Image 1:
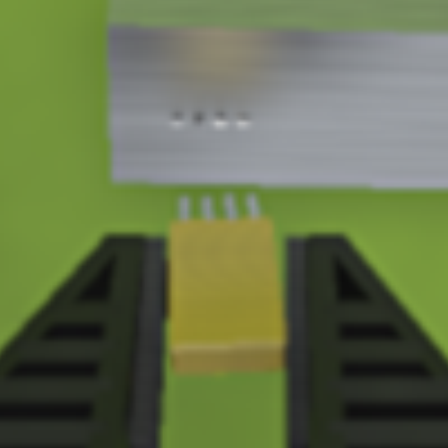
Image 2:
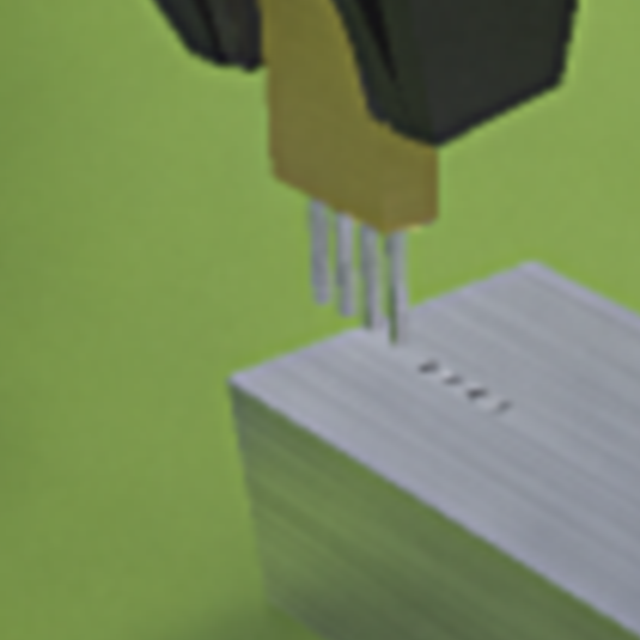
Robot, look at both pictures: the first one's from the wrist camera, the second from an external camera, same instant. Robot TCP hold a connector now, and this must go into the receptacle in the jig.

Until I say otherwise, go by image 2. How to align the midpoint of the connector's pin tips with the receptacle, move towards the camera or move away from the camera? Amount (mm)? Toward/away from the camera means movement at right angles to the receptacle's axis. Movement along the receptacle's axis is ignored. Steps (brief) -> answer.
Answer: Image 2: tip at (360, 321), receptacle at (463, 384)
Image 1: tip at (218, 198), receptacle at (210, 119)
Let g be the gap along the axis, d the offset away from image 2's camera, and s the offset to the right in image 2
s ≈ -5.1 mm
In image 2 it looks 4.2 mm out along the axis: 0.91 g + 0.42 d + 0.01 s = 4.2
In image 1 it looks 1.0 mm across the axis (right is positive): -0.88 d + 0.48 s = 1.0
Solving: g = 6.5 mm, d = -3.9 mm
Answer: Away, 3.9 mm
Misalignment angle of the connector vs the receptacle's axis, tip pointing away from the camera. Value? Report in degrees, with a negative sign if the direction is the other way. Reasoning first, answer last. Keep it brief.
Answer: Tip at (360, 321)
10 mm back along its center line: (351, 147)
If it were straight, that would be at (333, 151)
The difference has a component of 1.6 px away from the camera
At about 6.96 px/mm, that's 1.6 / 6.96 = 0.2 mm
Its tail end leans asin(0.2 / 10) = 1° that way, so its tip points towards the camera
Answer: -1
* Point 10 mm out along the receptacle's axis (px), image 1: (210, 171)
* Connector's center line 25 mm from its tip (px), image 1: (226, 330)
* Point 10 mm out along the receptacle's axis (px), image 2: (439, 220)
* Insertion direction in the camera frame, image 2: [0.14, 0.86, 0.49]
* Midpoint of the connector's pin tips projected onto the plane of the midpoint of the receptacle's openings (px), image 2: (377, 428)
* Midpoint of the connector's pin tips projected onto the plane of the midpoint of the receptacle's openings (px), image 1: (218, 164)
